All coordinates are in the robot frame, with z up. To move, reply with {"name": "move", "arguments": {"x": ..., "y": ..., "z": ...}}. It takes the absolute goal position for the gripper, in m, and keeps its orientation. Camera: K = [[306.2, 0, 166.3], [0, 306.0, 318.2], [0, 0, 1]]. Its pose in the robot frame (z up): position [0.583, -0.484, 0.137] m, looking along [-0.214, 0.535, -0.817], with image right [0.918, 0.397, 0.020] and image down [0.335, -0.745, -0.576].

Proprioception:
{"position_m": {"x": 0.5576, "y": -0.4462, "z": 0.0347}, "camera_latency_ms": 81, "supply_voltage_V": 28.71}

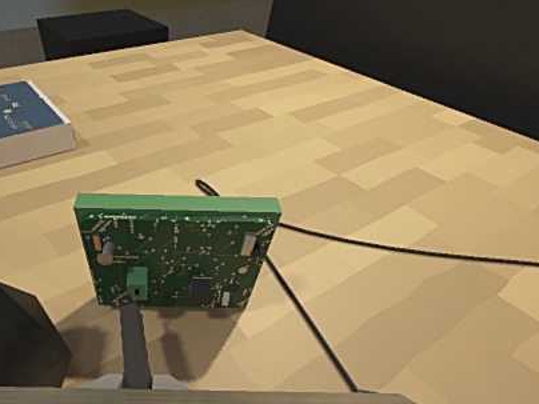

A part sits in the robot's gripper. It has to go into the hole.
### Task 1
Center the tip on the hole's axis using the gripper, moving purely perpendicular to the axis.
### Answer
{"name": "move", "arguments": {"x": 0.5608, "y": -0.4449, "z": 0.0352}}

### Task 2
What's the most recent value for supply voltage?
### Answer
28.71 V
